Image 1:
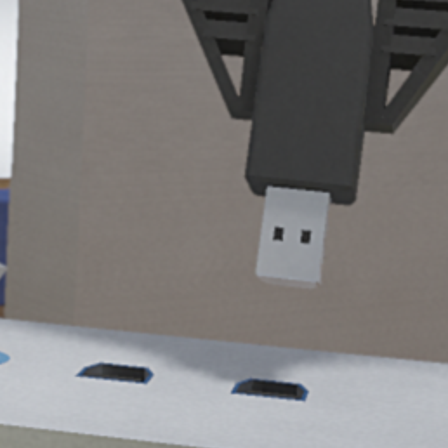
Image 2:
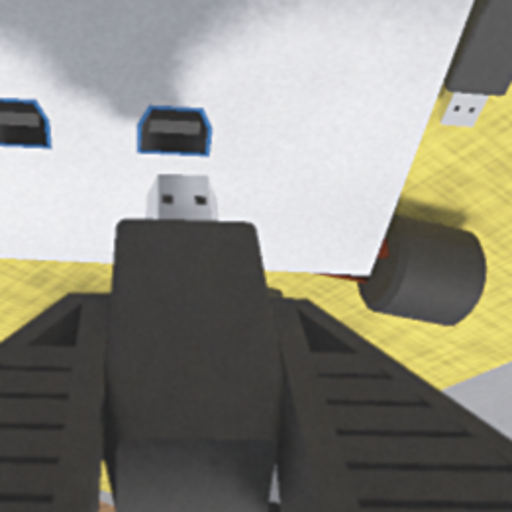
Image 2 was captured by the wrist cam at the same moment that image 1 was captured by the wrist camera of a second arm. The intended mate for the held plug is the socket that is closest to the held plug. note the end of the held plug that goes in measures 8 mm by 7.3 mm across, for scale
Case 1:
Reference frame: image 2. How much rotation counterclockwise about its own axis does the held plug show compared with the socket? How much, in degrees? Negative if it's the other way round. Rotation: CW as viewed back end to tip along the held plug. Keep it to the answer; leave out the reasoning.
0

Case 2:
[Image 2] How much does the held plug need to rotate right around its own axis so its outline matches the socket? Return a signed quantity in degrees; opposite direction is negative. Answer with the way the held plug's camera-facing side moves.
0

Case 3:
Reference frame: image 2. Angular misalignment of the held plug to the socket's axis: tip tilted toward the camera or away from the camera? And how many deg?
Away, 19°

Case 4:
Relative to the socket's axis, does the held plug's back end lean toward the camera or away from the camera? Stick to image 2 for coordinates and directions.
Toward

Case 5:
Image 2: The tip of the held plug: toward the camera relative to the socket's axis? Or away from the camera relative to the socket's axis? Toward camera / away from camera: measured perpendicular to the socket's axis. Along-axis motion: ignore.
Toward

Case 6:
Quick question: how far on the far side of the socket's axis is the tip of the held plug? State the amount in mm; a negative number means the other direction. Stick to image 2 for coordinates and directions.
-2.9

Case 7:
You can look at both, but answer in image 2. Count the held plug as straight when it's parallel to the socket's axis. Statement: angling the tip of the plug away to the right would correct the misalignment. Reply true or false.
true

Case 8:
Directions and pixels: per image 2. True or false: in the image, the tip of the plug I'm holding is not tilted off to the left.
False

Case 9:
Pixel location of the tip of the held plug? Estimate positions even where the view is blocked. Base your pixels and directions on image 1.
[288, 282]

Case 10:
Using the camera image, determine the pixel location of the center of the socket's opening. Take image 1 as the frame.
[271, 389]

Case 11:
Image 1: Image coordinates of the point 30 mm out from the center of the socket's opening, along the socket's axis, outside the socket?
[287, 162]

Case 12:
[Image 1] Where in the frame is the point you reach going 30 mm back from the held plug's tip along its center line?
[317, 61]

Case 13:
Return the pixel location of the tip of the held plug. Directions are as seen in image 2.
[181, 200]

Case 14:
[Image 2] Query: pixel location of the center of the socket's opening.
[174, 131]

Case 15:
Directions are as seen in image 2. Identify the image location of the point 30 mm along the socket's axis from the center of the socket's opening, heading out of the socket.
[167, 337]

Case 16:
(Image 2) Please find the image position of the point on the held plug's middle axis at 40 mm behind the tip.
[194, 482]

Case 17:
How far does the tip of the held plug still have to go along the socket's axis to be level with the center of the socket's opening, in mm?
13.8 mm

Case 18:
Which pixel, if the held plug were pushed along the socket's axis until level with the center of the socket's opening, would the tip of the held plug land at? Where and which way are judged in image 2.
[183, 115]

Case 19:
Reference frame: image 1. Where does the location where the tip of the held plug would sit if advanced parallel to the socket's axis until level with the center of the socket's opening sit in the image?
[281, 384]

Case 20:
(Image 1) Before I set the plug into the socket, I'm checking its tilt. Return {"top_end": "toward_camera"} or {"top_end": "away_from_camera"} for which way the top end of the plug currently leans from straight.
{"top_end": "away_from_camera"}

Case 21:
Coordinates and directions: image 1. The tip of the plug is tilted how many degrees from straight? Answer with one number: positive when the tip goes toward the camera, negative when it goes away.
+19°
